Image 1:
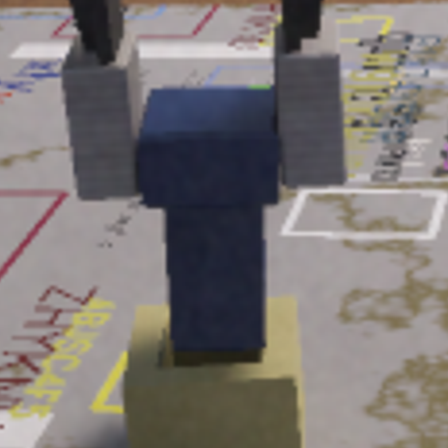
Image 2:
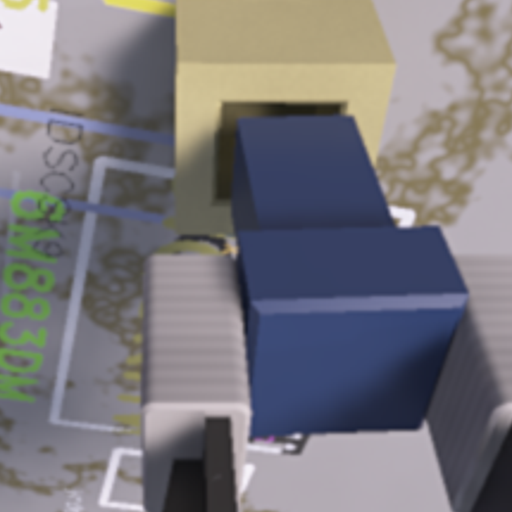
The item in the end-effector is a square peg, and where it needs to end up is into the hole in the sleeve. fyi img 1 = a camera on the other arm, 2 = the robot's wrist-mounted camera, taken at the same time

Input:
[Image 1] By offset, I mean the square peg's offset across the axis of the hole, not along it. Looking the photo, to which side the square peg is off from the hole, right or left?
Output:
Right

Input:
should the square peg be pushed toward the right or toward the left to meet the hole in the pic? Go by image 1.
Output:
toward the left

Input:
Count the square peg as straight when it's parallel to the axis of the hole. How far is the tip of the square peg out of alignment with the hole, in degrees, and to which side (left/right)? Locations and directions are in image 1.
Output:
3.2 degrees, left
